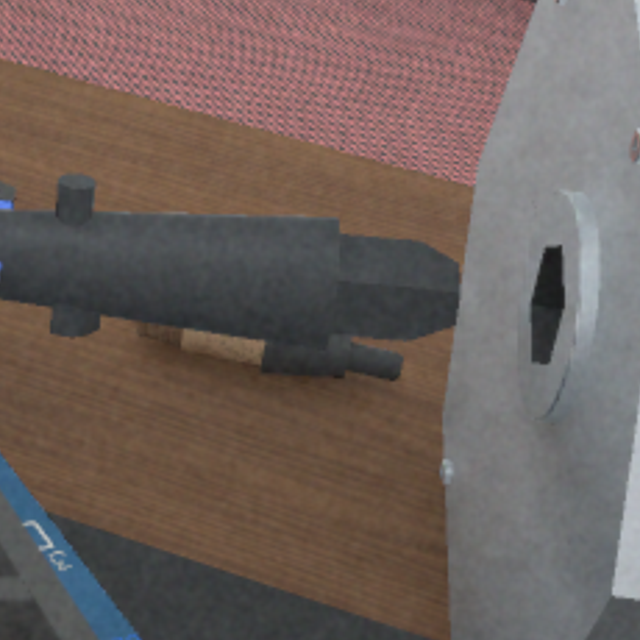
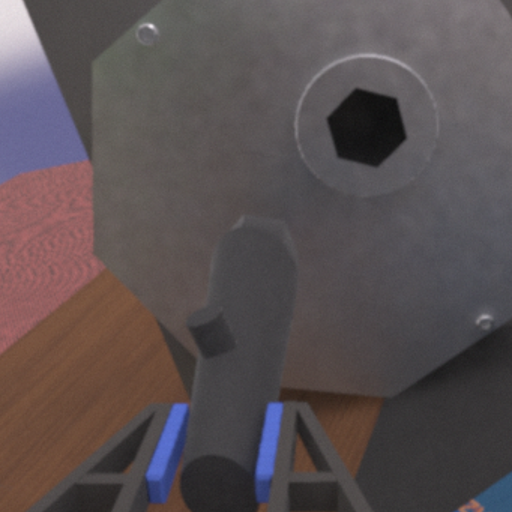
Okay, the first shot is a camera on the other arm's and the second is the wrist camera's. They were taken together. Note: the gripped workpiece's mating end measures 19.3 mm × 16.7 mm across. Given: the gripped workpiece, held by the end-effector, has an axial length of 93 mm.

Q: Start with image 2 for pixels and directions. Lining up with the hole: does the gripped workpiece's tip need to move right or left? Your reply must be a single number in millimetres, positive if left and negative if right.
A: -23.7
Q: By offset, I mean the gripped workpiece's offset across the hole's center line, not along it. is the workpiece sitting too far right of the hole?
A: no
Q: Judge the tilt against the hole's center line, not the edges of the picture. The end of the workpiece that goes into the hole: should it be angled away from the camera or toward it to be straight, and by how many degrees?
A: Away from the camera, 2.4°
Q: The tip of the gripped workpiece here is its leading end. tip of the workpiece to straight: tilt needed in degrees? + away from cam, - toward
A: +2.4°
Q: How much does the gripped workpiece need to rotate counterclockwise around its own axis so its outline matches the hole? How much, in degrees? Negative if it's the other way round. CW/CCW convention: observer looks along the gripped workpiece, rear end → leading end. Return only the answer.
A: -3.1
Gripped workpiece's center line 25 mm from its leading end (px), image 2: (254, 282)
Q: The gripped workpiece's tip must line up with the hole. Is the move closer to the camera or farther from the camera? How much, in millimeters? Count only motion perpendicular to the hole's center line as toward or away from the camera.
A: 28.2 mm closer
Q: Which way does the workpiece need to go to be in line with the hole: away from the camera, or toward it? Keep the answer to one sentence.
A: It needs to go toward the camera.
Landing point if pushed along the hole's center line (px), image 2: (263, 228)
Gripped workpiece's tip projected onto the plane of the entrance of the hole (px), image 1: (492, 300)
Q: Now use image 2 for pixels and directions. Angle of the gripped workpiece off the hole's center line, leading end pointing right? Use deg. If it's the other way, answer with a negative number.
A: -1.2
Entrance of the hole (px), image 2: (367, 128)
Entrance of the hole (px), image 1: (546, 304)
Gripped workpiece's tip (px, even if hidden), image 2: (261, 237)
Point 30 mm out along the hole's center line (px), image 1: (347, 278)
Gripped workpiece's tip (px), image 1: (453, 295)
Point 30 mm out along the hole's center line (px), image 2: (372, 161)
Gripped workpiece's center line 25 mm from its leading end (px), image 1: (306, 282)
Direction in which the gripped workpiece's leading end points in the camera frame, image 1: [0.99, 0.09, -0.07]
